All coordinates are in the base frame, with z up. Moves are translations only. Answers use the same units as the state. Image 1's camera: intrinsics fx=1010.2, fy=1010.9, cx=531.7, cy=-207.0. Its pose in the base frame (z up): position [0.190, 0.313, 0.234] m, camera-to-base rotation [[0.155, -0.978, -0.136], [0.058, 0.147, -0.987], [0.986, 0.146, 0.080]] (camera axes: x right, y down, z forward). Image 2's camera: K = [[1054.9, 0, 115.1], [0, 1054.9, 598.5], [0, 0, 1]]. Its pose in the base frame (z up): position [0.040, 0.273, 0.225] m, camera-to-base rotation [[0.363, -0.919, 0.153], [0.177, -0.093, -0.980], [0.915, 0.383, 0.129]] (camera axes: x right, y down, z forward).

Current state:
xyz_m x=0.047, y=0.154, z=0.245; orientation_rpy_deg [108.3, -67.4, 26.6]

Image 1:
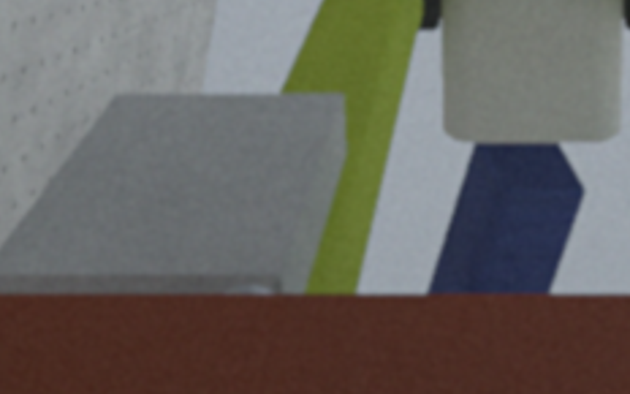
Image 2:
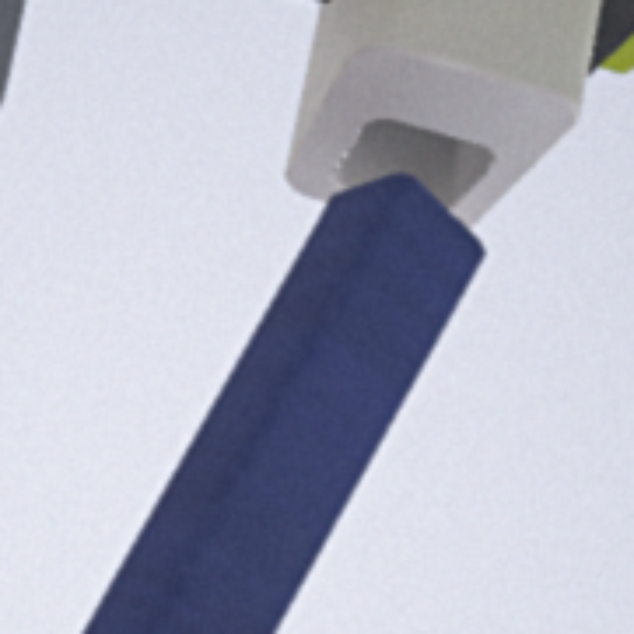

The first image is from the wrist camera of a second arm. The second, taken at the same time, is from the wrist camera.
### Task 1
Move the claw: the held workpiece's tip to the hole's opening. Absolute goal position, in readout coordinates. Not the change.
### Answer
x=0.057, y=0.148, z=0.244
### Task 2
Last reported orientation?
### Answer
[108.3, -67.4, 26.6]
